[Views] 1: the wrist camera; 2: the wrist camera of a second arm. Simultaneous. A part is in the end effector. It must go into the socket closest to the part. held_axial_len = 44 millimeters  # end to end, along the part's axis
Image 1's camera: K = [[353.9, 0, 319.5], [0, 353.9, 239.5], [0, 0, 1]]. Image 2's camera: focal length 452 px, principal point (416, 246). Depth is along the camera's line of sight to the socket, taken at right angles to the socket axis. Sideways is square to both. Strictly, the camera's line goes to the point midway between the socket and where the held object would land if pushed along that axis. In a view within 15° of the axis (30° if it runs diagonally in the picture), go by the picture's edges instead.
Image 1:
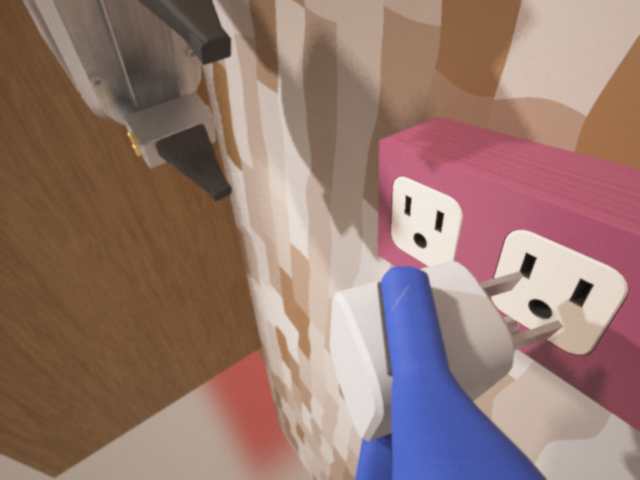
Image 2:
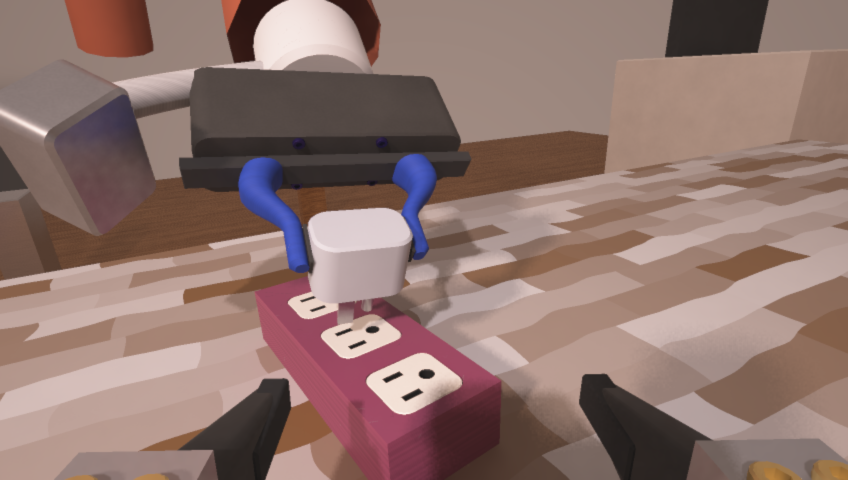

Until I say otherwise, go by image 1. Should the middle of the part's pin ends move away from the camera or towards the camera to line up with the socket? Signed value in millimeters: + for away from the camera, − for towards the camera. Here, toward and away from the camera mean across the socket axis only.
2.2
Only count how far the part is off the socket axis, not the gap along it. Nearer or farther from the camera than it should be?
nearer
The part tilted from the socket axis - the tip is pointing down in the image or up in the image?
Down
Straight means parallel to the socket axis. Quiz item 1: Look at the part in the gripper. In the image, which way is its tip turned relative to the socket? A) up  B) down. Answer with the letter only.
B
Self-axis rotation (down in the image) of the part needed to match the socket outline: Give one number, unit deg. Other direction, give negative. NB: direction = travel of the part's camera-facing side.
-15
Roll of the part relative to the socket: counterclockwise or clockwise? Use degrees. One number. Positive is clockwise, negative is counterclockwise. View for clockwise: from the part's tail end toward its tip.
15
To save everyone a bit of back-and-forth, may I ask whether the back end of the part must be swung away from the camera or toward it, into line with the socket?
Toward
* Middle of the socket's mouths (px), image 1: (546, 293)
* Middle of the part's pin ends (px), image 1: (524, 314)
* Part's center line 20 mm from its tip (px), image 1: (448, 338)
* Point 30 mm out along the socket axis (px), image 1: (474, 360)
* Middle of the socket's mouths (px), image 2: (360, 334)
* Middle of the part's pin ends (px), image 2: (353, 310)
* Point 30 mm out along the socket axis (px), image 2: (354, 271)
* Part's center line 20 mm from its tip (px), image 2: (356, 275)
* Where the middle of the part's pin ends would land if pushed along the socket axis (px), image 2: (356, 335)
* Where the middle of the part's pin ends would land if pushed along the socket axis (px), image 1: (551, 289)
